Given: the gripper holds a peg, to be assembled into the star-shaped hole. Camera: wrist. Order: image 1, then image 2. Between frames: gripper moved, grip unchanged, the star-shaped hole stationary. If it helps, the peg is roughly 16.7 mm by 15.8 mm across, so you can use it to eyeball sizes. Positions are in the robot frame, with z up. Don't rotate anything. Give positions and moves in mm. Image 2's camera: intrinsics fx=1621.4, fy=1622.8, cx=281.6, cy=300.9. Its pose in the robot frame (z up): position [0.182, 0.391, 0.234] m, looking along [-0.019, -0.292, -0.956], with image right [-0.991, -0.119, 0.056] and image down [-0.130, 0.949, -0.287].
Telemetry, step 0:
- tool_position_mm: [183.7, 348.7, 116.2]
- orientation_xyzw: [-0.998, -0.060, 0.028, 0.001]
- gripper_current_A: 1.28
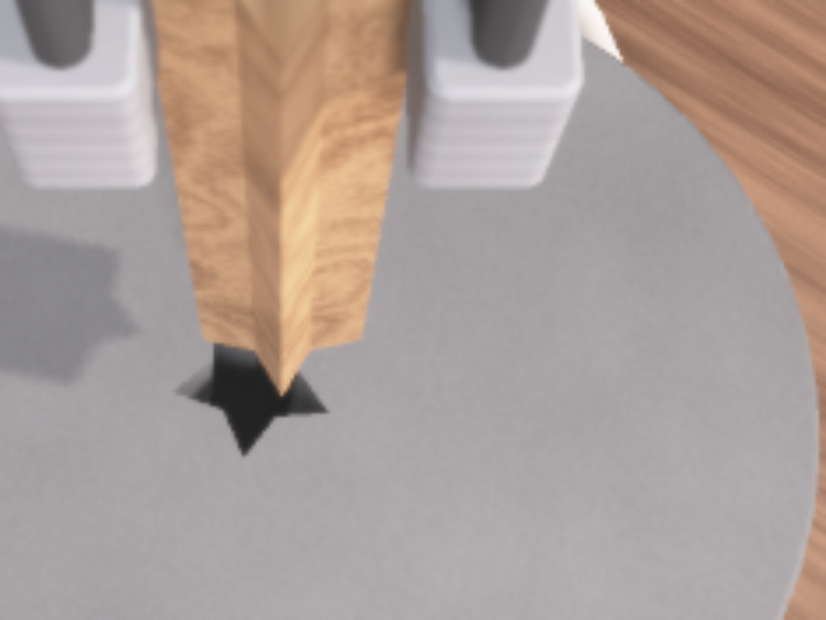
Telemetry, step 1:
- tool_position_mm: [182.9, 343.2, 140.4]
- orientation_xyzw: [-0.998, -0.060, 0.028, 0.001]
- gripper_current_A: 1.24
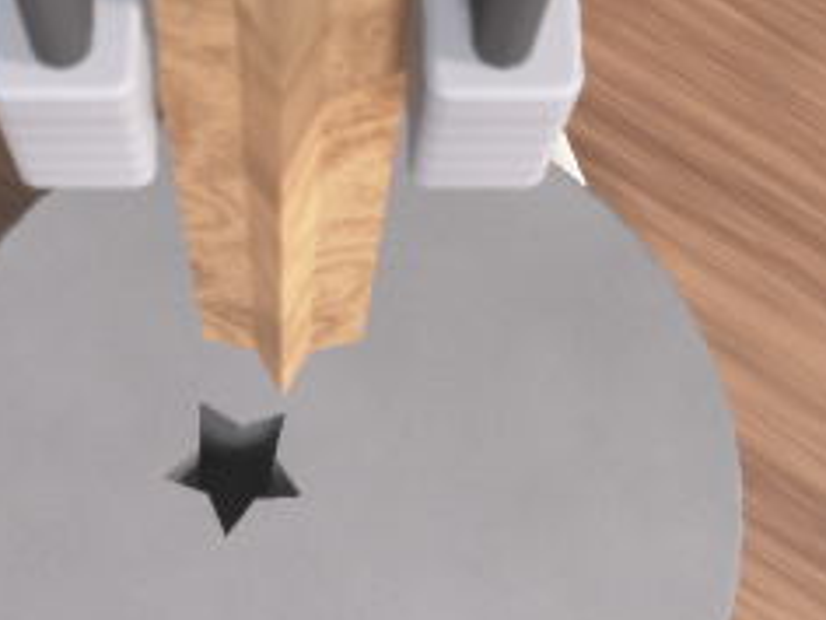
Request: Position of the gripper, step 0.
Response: [183.7, 348.7, 116.2]
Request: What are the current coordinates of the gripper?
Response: [182.9, 343.2, 140.4]
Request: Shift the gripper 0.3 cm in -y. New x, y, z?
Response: [182.9, 340.2, 140.4]
